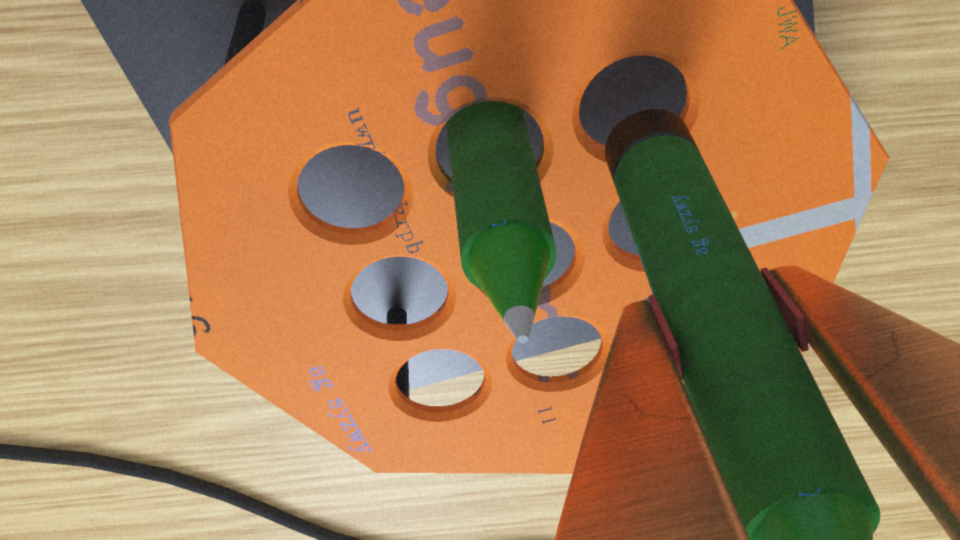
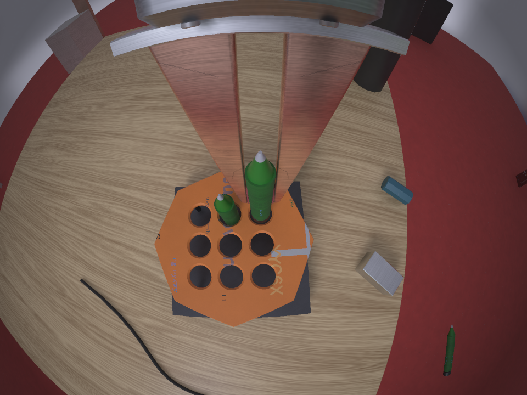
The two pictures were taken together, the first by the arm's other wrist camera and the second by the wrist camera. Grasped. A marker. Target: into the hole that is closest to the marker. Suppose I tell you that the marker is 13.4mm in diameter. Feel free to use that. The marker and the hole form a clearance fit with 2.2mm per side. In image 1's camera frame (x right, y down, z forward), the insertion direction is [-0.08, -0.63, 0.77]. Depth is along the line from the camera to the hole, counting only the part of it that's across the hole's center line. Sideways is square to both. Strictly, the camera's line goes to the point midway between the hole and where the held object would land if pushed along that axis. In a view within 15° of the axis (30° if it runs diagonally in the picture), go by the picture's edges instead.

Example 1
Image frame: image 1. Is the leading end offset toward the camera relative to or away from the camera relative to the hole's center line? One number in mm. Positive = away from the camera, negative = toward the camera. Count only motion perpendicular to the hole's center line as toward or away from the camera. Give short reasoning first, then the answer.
Image 1: leading end at (646,143), hole at (636,110)
Image 2: leading end at (260,214), hole at (260,212)
Let g be the gap along the axis, d the offset away from image 1's camera, and s the offset to the right in image 1
s ≈ -0.6 mm
In image 1 it looks 5.3 mm out along the axis: 0.53 g + 0.85 d = 5.3
In image 2 it looks -1.3 mm out along the axis: 0.26 g - 0.95 d + 0.2 s = -1.3
Solving: g = 5.6 mm, d = 2.8 mm
Answer: 2.8
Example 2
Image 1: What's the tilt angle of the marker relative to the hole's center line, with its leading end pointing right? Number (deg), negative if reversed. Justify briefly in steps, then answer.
Leading end at (646,143)
50 mm back along its center line: (742,371)
If it were straight, that would be at (742,371)
The difference has a component of 0.0 px left
At about 8.97 px/mm, that's 0.0 / 8.97 = 0.0 mm
Its back end leans asin(0.0 / 50) = 0° that way
Answer: 0
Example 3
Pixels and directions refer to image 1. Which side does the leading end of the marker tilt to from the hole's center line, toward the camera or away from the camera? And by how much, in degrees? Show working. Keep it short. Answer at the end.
If it were straight, the marker would be seen about 34° from end-on
It's seen about 34° from end-on
Its back end leans 34 - 34 = 0°
Answer: 0 degrees
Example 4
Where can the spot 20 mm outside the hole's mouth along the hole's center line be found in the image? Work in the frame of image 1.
(666,180)
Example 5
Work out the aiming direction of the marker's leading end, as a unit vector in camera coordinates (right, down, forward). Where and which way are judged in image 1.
[-0.08, -0.63, 0.77]
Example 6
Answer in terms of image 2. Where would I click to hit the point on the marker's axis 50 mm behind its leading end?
(260,190)
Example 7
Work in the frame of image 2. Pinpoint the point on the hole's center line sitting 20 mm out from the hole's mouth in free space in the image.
(260,205)
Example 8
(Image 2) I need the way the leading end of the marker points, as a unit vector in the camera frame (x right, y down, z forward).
[-0.01, 0.33, 0.95]
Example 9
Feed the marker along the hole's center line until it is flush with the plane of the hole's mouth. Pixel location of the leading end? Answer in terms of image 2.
(260,216)
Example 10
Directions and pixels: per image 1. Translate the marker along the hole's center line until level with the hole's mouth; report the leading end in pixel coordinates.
(638,125)
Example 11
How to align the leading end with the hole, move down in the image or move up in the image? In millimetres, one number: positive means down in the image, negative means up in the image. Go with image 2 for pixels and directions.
-2.8
